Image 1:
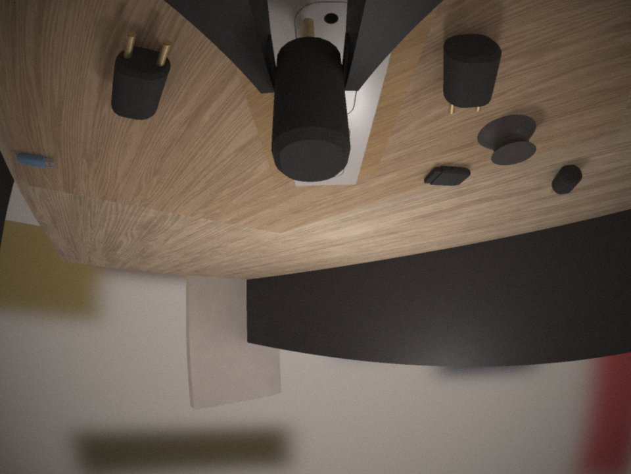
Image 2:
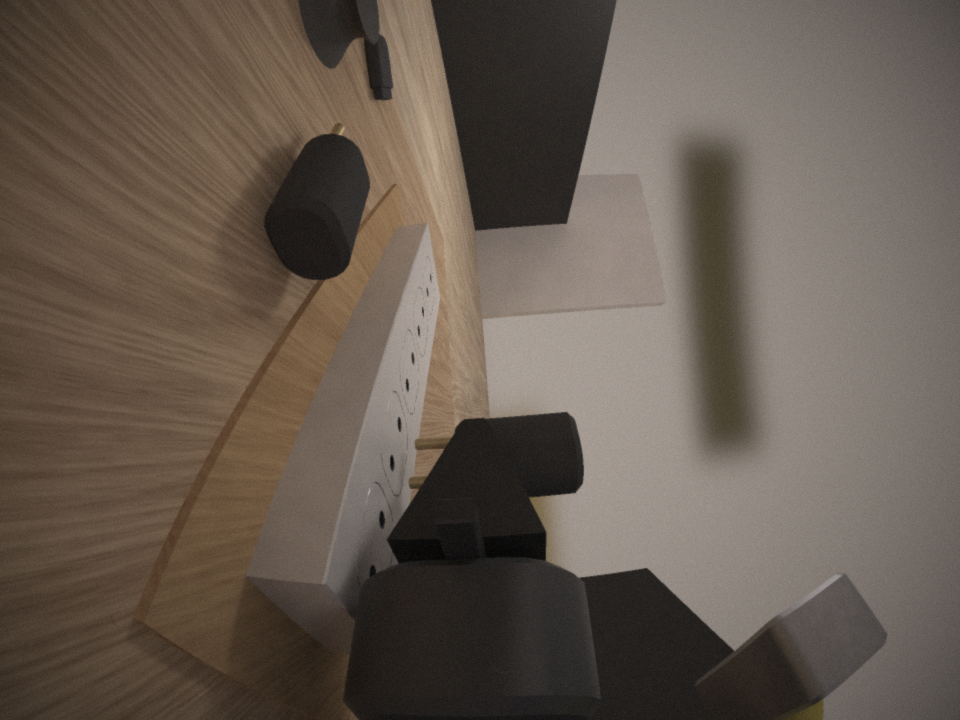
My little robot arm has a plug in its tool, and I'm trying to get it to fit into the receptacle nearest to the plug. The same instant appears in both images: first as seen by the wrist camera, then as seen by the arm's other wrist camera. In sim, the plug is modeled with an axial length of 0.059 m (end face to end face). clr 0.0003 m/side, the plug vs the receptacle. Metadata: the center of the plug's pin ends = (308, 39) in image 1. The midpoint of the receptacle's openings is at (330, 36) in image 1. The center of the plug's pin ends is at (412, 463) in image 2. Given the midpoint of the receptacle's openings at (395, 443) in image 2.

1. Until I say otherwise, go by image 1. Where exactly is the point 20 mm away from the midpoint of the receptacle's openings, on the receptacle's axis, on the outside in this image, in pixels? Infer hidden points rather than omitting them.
(333, 66)

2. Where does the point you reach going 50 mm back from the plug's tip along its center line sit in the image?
(310, 137)

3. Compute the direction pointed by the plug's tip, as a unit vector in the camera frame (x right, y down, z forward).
[-0.03, -0.97, 0.23]

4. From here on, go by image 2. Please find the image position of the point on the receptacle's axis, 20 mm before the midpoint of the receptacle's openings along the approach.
(451, 439)

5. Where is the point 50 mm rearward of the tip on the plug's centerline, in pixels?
(551, 453)

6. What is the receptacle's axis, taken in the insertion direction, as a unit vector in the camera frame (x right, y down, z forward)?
[-0.99, 0.08, 0.06]

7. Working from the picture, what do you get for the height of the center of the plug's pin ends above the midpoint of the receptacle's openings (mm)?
4 mm

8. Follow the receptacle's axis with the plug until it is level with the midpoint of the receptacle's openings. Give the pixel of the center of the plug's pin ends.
(401, 463)

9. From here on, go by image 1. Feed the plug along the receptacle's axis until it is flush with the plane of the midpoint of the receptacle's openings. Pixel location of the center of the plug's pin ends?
(308, 33)

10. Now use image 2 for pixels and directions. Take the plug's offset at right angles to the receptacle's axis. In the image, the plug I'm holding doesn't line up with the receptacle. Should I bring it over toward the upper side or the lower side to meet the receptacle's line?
upper

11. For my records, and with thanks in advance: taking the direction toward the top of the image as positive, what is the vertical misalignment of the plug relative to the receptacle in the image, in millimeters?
-7 mm

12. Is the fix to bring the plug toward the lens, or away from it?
Toward the lens, 6 mm.

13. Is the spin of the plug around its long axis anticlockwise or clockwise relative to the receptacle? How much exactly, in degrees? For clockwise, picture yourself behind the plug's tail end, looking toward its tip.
Clockwise, 1 degree

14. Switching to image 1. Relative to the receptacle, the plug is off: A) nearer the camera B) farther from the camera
A

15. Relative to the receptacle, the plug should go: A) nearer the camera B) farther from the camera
B
